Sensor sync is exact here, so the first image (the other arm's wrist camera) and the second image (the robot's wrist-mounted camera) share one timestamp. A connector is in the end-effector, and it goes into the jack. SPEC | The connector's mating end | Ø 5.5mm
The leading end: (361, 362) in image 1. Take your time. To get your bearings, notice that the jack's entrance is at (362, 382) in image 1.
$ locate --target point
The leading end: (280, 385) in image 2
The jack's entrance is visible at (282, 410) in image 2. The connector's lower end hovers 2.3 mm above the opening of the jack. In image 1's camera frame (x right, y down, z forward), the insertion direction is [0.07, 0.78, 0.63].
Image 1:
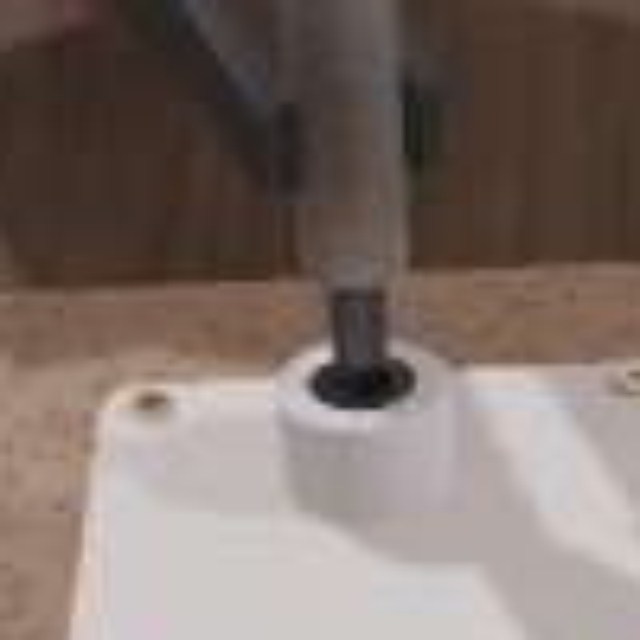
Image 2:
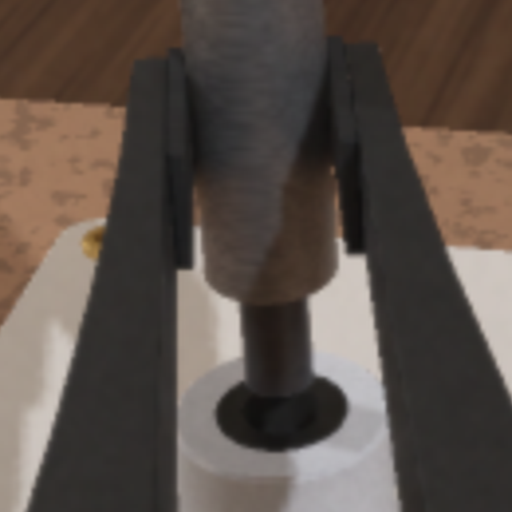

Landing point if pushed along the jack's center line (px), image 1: (362, 382)
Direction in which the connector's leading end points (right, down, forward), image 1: [0.06, 0.78, 0.63]
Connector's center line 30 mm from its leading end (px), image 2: (255, 45)
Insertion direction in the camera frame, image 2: [0.04, 0.89, 0.45]
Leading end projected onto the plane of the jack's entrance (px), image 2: (281, 409)
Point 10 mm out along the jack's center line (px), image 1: (356, 292)
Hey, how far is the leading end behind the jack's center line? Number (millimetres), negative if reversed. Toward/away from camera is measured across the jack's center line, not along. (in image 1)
0
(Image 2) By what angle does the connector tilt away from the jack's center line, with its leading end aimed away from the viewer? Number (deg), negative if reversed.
0
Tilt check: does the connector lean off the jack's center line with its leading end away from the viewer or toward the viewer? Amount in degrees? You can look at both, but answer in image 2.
0°
